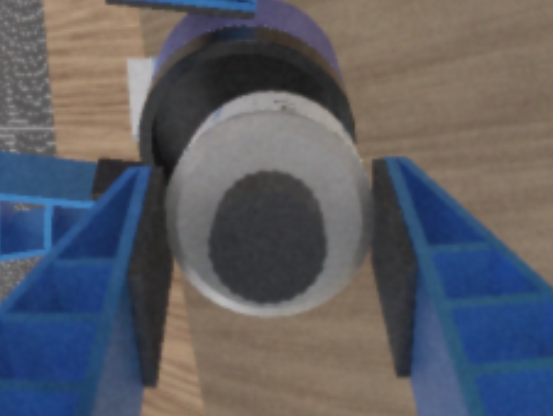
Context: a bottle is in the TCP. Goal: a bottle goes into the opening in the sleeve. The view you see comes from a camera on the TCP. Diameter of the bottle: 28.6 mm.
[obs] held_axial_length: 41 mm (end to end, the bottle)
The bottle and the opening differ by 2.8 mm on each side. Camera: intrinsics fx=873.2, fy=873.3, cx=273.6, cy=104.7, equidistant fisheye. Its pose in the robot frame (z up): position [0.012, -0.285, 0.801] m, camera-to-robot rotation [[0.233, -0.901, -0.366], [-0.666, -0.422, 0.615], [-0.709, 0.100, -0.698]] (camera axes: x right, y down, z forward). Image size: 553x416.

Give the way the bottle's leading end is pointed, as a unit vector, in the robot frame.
[-0.24, 0.66, -0.71]

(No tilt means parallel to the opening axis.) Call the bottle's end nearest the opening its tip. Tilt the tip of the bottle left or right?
Left

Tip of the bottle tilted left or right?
Right

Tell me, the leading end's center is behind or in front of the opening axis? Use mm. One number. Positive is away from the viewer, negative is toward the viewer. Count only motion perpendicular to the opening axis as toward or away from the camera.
-0.2

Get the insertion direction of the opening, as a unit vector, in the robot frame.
[0.00, 0.75, -0.67]

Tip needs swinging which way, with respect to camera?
Toward the camera.

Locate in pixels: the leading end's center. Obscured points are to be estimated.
(272, 175)

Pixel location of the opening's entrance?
(246, 144)

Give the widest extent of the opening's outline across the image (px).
191

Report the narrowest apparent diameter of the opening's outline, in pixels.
173

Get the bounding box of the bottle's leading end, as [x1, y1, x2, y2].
[197, 101, 346, 247]

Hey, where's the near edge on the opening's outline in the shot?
(244, 53)

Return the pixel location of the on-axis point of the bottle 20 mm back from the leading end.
(270, 205)

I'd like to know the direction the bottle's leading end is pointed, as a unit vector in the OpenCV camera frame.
[0.01, -0.13, 0.99]

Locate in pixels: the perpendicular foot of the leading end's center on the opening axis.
(246, 177)

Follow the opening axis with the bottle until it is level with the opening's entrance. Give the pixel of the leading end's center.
(270, 142)
